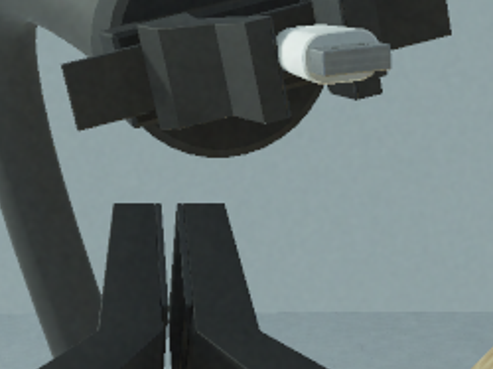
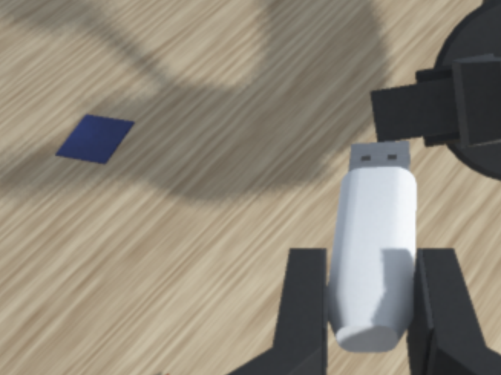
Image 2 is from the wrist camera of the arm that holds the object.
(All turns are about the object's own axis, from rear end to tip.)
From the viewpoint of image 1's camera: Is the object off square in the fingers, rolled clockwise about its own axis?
Yes

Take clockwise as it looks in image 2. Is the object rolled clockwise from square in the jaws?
No

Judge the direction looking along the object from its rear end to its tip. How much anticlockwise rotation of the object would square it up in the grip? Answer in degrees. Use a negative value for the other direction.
-8

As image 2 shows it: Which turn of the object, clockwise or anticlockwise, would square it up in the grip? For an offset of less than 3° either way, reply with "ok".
Clockwise
